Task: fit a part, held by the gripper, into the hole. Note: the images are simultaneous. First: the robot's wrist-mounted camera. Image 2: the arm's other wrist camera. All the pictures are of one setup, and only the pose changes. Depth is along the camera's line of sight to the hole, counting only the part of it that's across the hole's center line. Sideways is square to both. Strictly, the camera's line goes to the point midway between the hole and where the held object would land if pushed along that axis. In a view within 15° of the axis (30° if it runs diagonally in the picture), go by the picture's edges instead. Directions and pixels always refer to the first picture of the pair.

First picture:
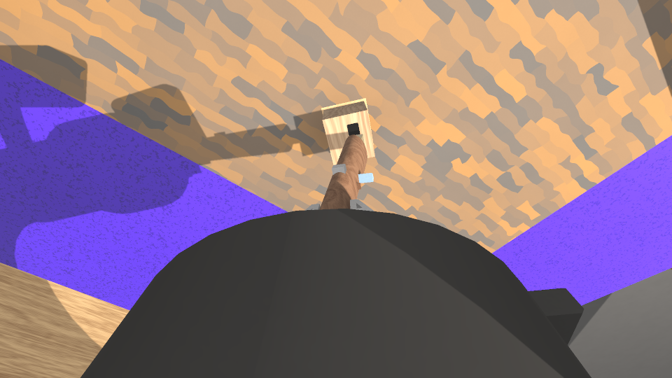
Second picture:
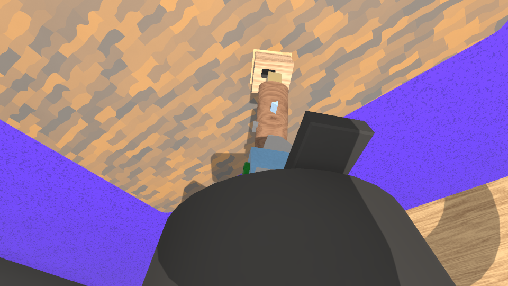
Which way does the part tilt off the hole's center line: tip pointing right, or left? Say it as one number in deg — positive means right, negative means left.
+9
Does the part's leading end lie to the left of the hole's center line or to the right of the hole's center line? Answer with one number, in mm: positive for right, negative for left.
+2
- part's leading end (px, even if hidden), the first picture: (359, 142)
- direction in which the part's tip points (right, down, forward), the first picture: [0.18, -0.46, 0.87]
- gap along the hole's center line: 11 mm

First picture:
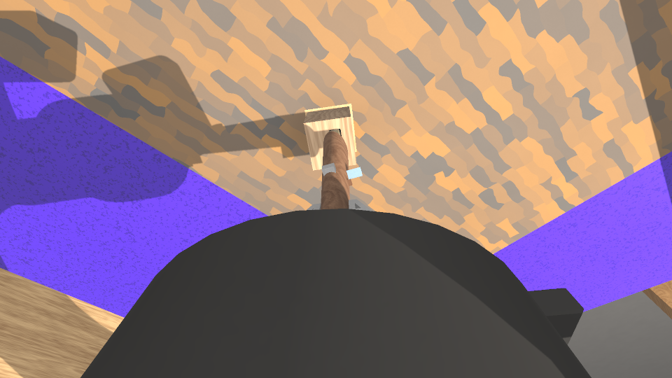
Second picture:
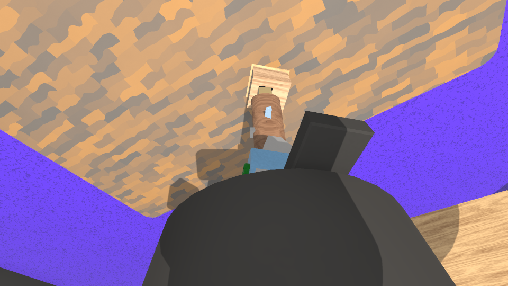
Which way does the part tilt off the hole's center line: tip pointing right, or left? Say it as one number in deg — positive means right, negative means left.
0
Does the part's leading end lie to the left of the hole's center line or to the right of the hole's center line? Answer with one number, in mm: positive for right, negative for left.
0
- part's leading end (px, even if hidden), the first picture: (335, 137)
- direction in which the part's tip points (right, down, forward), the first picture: [0.00, -0.50, 0.87]
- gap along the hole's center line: 0 mm

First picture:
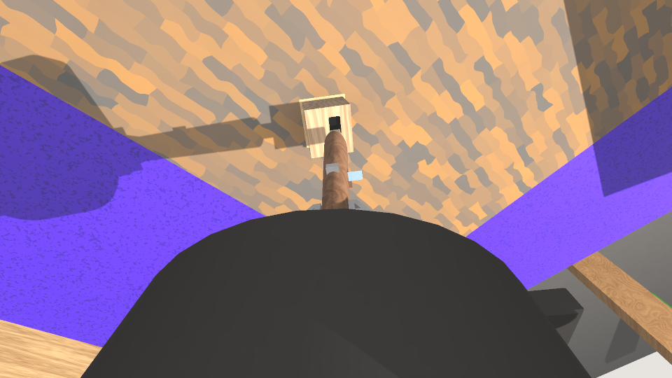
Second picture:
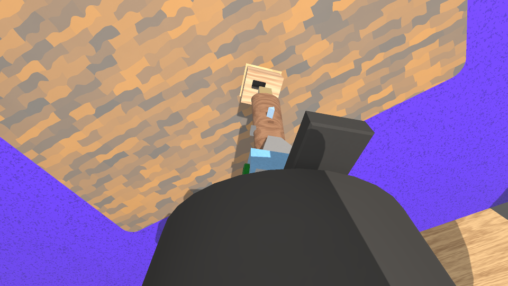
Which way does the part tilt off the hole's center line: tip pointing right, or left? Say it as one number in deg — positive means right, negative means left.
+9
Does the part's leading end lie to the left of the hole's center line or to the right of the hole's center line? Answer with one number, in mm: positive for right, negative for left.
-3
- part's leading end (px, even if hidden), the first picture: (335, 137)
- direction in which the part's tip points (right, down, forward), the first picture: [0.00, -0.50, 0.87]
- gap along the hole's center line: 10 mm

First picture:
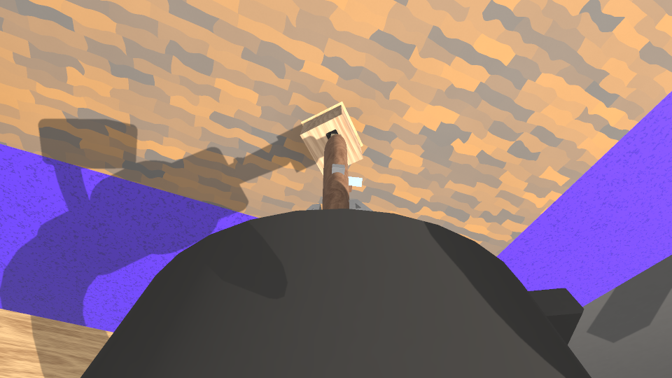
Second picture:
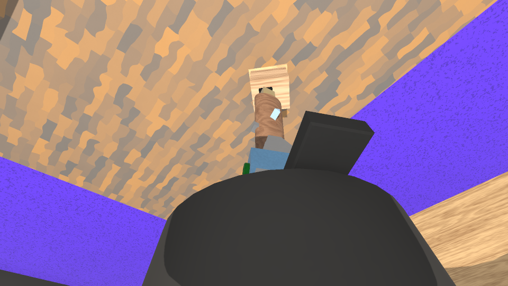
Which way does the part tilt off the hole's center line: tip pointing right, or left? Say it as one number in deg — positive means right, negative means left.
0
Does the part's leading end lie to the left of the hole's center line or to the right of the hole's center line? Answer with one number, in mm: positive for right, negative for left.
0
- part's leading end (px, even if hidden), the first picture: (335, 142)
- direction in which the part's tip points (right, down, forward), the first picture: [0.00, -0.47, 0.88]
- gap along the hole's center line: 1 mm
